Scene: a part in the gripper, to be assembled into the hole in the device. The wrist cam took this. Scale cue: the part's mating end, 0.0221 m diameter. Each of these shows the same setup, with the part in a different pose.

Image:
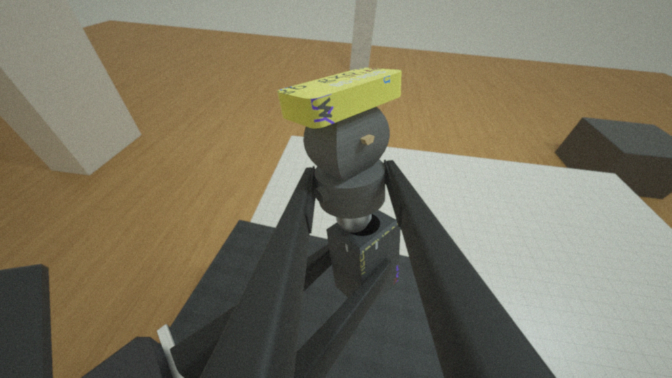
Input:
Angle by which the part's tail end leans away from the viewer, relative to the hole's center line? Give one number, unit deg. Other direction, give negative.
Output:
0

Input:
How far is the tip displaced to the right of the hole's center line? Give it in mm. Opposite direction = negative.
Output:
-5.2

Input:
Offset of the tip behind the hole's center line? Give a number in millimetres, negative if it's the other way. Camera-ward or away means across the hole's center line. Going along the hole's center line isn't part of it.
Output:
0.0

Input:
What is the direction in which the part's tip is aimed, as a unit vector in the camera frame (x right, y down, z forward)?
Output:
[0.10, 0.83, 0.54]

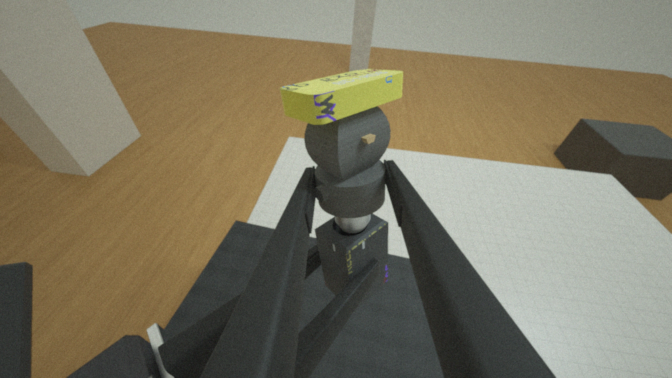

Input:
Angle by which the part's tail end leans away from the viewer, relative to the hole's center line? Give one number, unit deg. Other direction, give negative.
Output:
+1

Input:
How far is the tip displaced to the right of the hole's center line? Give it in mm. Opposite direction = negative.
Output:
+1.8

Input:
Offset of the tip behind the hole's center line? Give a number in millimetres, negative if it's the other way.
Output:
-2.3

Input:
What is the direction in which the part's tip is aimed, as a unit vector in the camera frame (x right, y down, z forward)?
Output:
[0.08, 0.85, 0.52]

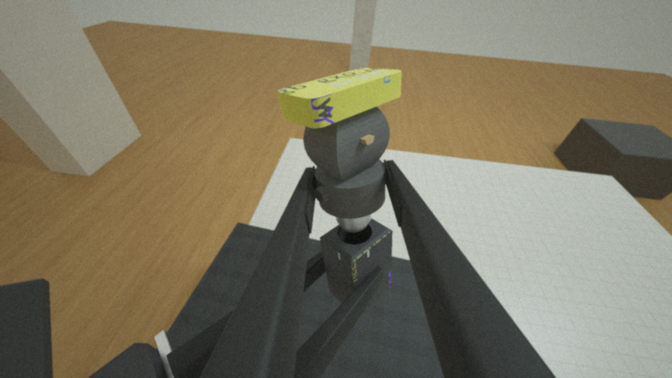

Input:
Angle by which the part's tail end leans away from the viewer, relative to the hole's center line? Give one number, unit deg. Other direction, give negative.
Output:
0

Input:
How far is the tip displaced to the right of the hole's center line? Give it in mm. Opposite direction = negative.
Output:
0.0

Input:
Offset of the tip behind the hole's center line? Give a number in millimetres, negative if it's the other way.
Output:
0.0

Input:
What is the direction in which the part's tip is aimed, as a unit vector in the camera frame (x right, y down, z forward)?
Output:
[0.10, 0.83, 0.54]

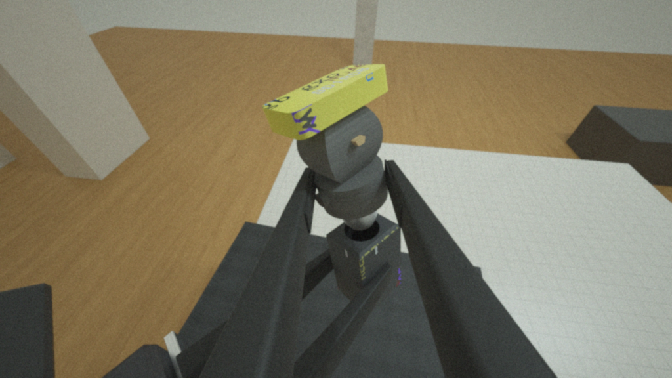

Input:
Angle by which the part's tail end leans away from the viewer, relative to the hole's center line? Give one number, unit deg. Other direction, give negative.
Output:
-2

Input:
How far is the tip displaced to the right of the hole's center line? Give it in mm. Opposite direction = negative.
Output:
+0.3

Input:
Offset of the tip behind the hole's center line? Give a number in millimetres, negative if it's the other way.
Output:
+3.4

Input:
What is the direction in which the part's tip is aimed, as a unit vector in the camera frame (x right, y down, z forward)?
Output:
[0.25, 0.79, 0.57]

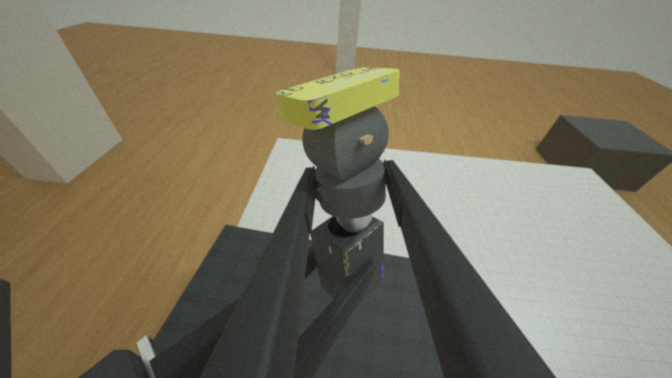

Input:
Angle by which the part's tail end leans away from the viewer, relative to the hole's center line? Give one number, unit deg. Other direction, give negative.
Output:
0

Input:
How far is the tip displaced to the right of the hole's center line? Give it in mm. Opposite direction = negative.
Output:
+6.2

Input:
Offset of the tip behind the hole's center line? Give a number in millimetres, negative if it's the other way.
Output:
+0.3

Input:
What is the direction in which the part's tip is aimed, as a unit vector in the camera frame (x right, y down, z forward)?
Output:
[0.12, 0.83, 0.55]

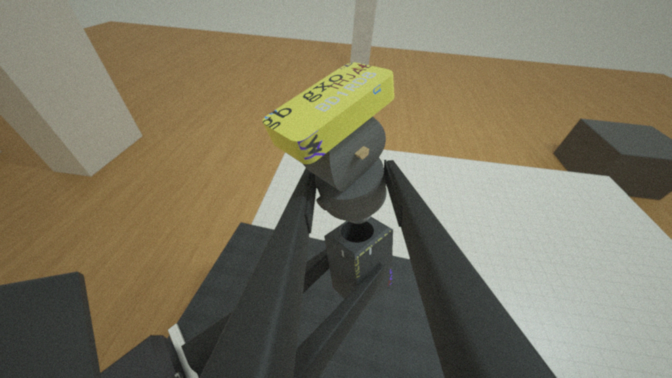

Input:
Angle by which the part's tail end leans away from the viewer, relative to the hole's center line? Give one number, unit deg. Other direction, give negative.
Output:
-15

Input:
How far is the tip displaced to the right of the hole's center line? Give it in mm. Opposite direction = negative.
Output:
+1.9

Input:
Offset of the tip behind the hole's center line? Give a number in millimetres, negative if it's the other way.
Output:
+2.1

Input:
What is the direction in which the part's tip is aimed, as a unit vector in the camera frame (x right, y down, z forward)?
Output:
[0.21, 0.65, 0.73]

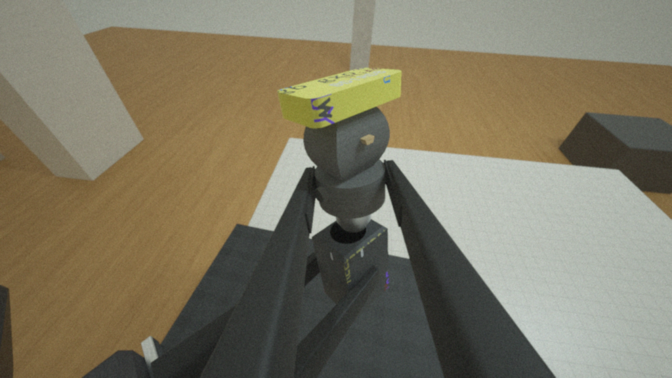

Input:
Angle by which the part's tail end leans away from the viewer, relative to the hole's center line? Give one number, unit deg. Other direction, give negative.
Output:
0

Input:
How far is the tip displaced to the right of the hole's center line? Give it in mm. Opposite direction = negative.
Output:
+4.2

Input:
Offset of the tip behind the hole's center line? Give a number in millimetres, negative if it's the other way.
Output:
+4.9

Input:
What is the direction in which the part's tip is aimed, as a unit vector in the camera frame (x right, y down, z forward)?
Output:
[0.10, 0.83, 0.54]

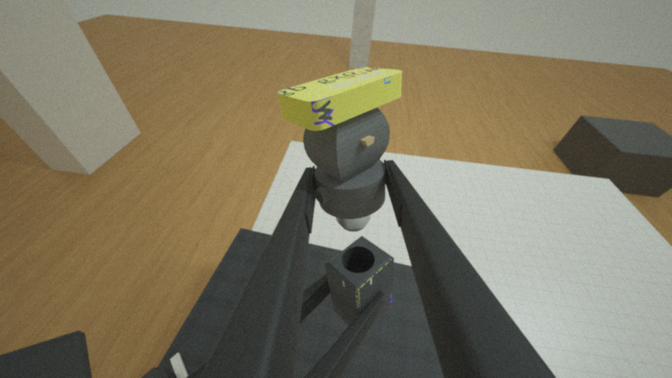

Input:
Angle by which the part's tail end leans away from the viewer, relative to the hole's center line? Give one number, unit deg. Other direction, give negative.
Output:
0

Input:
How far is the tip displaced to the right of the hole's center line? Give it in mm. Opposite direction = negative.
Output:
-0.8

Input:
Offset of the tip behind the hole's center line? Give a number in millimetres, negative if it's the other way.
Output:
+5.1

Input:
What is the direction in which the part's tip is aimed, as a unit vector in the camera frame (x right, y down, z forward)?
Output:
[0.10, 0.82, 0.56]
